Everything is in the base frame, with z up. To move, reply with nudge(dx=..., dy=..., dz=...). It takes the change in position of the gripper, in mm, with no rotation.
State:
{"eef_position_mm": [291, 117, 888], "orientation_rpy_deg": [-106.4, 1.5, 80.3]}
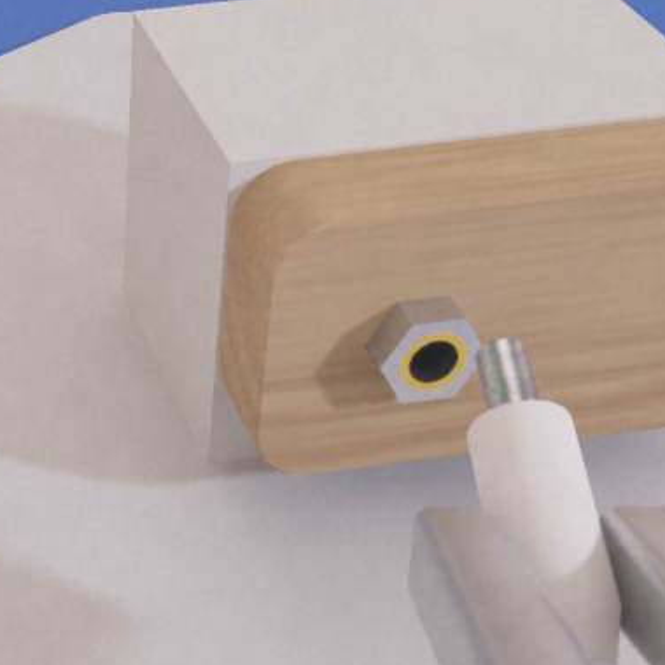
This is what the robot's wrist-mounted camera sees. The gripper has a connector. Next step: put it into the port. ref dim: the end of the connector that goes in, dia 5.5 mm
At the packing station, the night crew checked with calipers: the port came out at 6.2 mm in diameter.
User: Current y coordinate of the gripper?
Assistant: 117 mm
